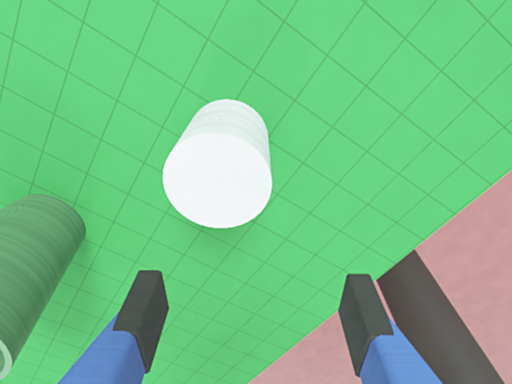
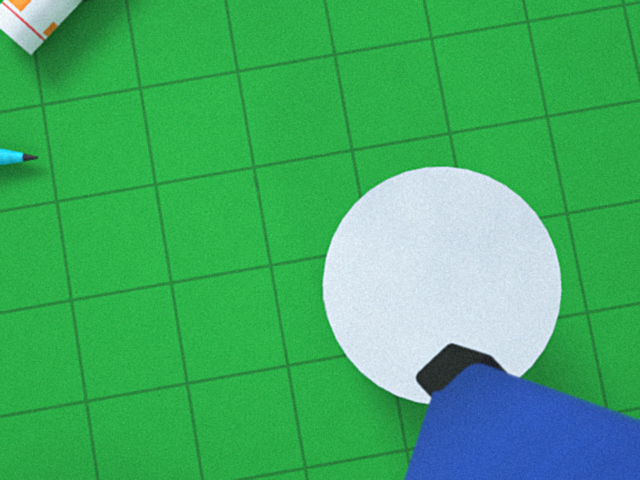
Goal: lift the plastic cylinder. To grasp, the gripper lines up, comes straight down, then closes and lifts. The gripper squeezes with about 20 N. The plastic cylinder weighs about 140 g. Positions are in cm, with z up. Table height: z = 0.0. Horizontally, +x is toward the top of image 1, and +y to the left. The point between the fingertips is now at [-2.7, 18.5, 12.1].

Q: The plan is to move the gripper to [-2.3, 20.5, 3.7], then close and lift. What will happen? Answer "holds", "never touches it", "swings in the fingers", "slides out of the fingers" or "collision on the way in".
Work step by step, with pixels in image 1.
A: Open fingertips: [169, 174] and [276, 176]
Their height above the table: 3.7 cm
Way in: clear.
The fingers overlap it by 2.6 cm from their tips.
Width at the pads: 5.4 cm
Once gripped, the pads press on it head-on.
Weight: about 140 g
Center of mass: [223, 158], 0.8 cm horizontally from the middle of where it's gripped
The pads can hold that.
Answer: holds
